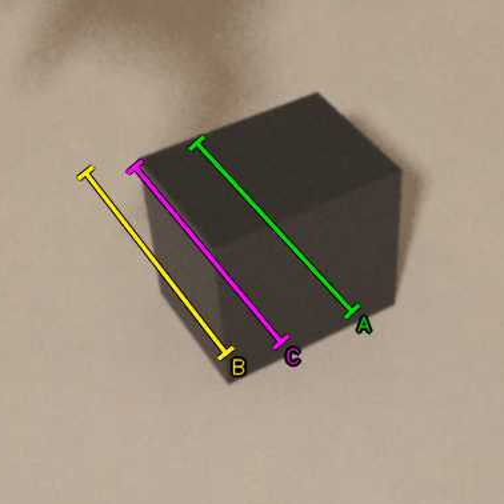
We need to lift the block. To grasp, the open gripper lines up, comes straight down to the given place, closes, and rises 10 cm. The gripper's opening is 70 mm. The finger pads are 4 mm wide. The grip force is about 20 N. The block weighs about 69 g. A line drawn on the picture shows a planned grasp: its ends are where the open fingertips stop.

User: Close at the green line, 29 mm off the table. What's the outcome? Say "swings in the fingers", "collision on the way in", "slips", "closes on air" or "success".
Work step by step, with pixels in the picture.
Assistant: Open fingertips: (196, 143) and (352, 311)
Way in: clear.
The fingers overlap it by 15 mm from their tips.
Width at the pads: 35 mm
Once gripped, the pads press on it head-on.
Weight: about 69 g
Center of mass: (273, 235), 2 mm horizontally from the middle of where it's gripped
The pads can hold that.
Answer: success
